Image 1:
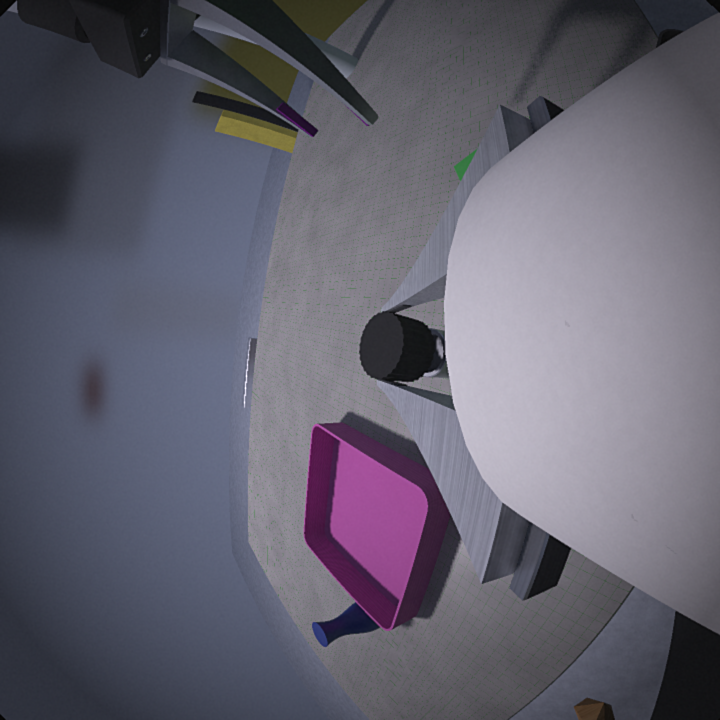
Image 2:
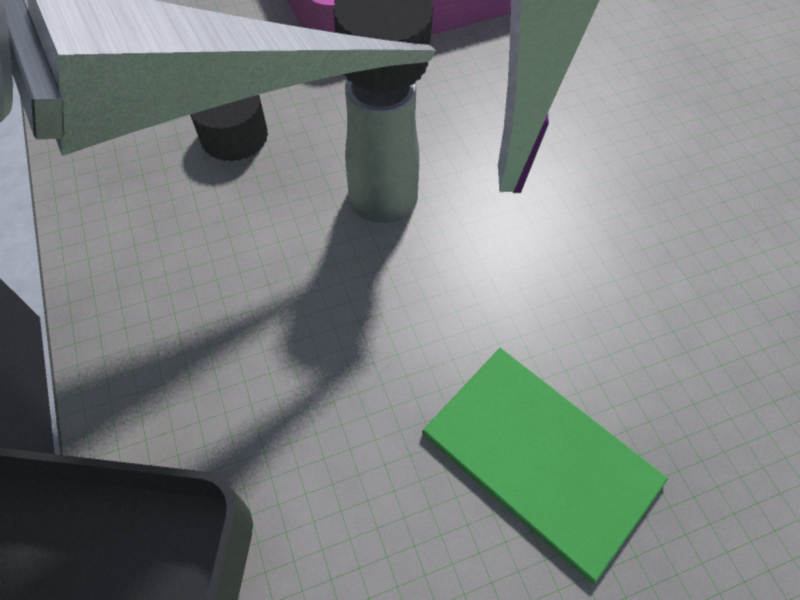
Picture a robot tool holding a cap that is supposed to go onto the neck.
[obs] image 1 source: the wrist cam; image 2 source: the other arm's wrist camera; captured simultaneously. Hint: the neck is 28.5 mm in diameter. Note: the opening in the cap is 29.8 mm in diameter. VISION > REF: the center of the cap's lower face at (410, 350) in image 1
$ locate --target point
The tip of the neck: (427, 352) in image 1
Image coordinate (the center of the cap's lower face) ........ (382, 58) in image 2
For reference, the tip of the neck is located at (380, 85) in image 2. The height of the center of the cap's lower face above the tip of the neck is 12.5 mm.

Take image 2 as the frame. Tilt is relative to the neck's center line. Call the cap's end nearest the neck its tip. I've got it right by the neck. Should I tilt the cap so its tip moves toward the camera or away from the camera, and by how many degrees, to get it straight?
Tip toward the camera, 3°
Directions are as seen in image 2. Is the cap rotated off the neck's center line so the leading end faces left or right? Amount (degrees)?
Left, 1°
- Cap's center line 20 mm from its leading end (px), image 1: (383, 345)
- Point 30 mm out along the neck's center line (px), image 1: (388, 348)
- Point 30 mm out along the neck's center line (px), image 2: (379, 18)
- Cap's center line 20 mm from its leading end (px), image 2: (383, 13)
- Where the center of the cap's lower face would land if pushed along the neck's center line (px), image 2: (383, 84)
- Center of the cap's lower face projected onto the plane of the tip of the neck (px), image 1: (425, 352)
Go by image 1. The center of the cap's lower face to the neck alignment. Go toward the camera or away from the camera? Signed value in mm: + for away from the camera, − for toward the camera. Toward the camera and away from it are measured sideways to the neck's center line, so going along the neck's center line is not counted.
-1.2
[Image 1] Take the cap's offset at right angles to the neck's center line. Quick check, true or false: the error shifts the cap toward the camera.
False
